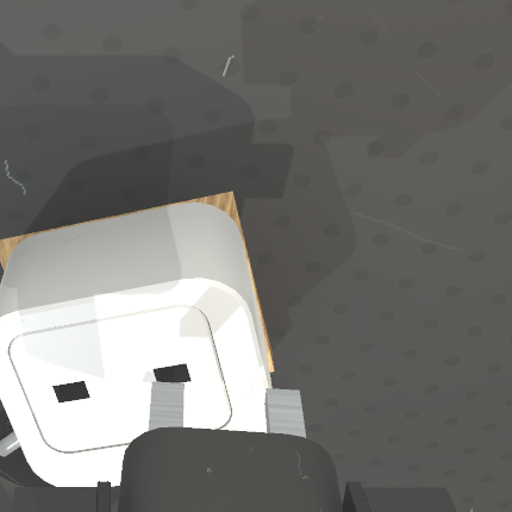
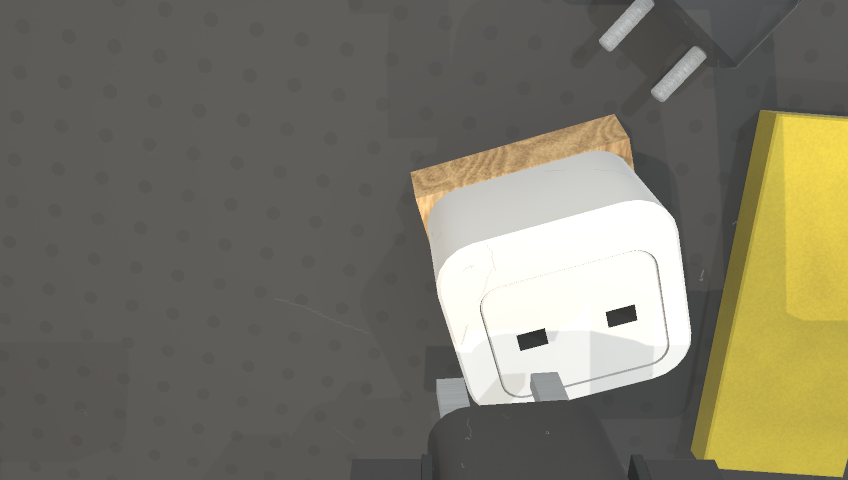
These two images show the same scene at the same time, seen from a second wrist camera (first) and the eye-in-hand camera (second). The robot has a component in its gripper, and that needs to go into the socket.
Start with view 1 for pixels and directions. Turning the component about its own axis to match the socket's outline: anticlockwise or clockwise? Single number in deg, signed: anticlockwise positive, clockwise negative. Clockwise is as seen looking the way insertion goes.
+15.1

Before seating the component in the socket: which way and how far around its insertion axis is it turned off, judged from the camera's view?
clockwise 15.1°

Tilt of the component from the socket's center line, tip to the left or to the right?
Right

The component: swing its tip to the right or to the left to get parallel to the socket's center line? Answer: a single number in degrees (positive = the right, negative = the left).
-1.5

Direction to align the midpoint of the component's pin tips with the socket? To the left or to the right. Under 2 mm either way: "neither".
Left

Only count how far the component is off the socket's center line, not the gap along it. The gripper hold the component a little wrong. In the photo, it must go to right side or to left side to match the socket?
Left side

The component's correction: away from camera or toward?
Away from the camera.
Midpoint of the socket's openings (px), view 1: [121, 383]
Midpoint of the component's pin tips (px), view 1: [224, 391]
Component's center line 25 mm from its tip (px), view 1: [227, 491]
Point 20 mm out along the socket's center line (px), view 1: [115, 451]
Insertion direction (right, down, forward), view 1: [0.08, -0.49, 0.87]
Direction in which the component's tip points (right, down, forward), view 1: [0.11, -0.52, 0.85]
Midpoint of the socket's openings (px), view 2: [576, 327]
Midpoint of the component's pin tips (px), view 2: [496, 381]
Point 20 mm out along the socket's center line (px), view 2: [599, 380]
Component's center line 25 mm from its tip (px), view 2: [518, 456]
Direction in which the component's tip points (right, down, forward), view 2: [-0.08, -0.44, 0.90]
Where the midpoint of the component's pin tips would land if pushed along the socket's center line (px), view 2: [490, 356]
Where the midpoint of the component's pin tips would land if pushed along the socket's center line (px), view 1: [222, 360]

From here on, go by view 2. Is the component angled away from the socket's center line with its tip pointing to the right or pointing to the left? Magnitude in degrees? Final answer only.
Left, 1.9°

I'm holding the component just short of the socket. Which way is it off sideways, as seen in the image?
Left.
